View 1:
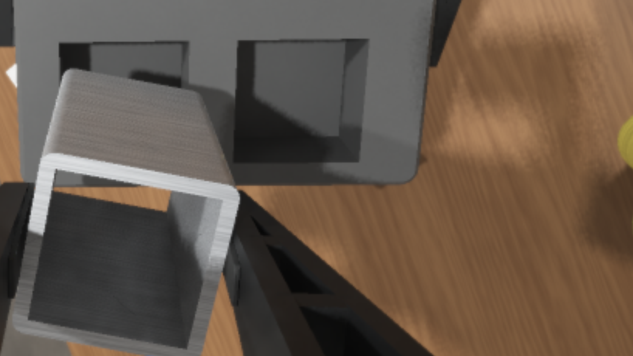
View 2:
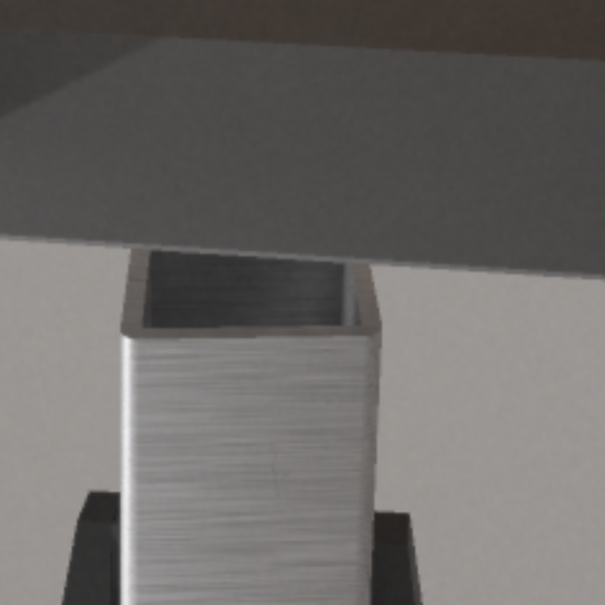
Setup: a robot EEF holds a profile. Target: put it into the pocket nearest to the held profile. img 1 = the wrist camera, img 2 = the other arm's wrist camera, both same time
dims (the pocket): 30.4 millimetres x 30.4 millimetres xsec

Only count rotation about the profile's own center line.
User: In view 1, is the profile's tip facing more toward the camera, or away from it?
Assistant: away

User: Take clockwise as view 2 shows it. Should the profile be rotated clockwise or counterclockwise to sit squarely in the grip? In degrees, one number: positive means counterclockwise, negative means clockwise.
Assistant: -9
